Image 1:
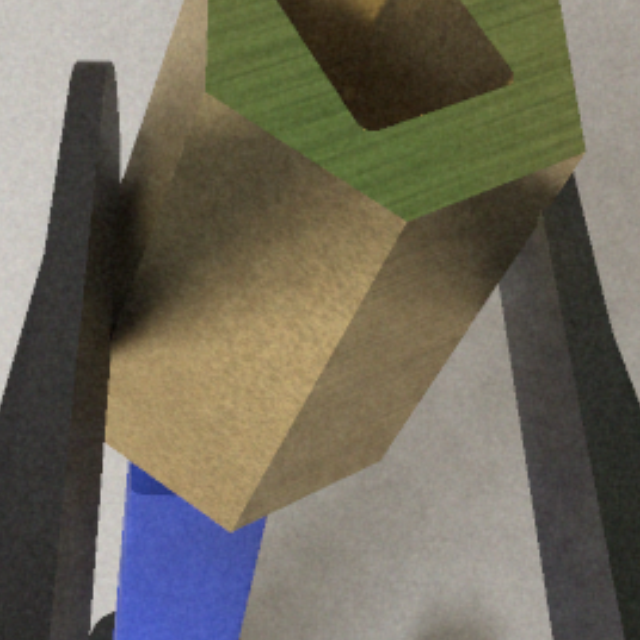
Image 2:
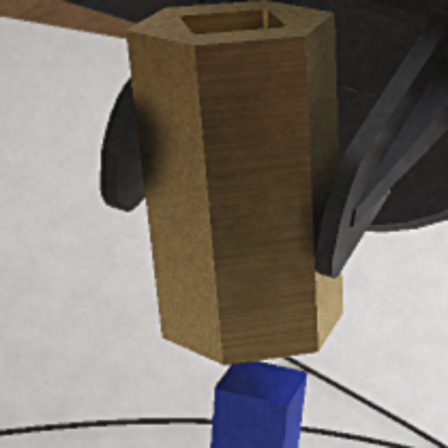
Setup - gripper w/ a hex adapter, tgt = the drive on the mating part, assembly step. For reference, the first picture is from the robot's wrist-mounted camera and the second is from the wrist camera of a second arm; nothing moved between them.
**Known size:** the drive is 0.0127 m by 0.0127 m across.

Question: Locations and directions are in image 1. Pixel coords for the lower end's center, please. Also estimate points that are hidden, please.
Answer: (232, 361)
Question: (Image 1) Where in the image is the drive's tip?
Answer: (203, 427)
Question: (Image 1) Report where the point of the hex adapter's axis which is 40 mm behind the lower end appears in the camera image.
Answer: (365, 88)
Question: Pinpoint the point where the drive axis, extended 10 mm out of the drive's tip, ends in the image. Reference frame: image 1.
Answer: (211, 374)
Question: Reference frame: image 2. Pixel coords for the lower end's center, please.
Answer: (254, 326)
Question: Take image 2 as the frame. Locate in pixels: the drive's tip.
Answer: (262, 380)
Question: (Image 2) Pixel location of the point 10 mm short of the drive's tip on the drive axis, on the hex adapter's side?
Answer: (267, 325)
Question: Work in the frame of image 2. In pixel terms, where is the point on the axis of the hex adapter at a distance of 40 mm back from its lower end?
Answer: (235, 69)
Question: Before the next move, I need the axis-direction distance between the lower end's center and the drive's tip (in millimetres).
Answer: 9.9 mm
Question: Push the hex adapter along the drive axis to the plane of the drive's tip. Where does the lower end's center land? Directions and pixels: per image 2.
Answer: (249, 380)
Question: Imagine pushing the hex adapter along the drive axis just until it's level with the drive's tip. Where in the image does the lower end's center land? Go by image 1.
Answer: (223, 414)
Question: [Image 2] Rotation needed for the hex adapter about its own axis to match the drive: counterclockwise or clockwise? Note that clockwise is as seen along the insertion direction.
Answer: clockwise
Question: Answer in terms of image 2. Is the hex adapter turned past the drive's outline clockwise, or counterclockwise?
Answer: counterclockwise
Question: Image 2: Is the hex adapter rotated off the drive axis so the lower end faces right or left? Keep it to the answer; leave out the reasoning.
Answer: right
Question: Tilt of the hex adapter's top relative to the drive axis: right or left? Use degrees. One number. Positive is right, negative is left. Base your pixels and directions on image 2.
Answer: -9
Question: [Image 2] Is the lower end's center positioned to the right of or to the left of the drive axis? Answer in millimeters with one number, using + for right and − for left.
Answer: -2.1
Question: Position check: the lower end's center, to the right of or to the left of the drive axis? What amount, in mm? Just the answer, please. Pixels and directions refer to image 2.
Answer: left, 2.1 mm
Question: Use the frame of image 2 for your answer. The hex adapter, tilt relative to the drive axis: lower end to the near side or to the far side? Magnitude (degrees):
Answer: near side, 2°
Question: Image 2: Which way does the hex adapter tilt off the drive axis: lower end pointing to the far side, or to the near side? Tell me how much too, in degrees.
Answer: near side, 2°
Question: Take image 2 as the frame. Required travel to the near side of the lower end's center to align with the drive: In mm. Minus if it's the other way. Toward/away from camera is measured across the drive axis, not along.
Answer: -0.7
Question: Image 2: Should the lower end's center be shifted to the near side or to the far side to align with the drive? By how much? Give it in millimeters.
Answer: far side, 0.7 mm
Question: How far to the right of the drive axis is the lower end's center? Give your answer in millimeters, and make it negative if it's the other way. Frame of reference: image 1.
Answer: +1.7
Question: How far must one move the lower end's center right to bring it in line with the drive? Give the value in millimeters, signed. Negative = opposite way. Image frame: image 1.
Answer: -1.7
